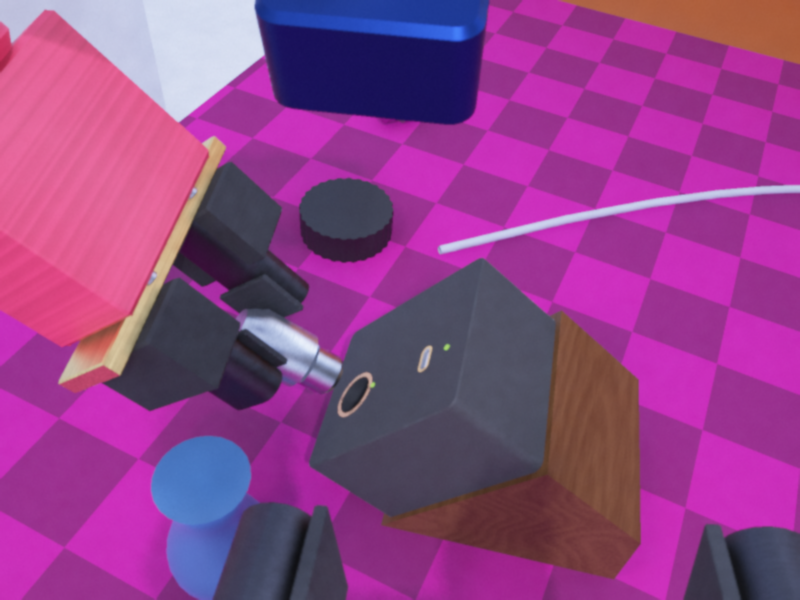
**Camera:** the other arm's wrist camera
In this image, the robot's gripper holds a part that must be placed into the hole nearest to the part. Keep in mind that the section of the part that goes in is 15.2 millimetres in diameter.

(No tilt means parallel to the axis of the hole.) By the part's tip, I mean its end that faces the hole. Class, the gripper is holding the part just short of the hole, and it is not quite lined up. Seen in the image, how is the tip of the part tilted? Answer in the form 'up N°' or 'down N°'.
up 6°

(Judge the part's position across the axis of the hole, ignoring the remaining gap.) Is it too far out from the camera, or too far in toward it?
Too far in toward the camera, 4 mm.

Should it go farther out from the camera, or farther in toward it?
Farther out from the camera, 4 mm.

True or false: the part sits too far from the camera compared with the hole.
False
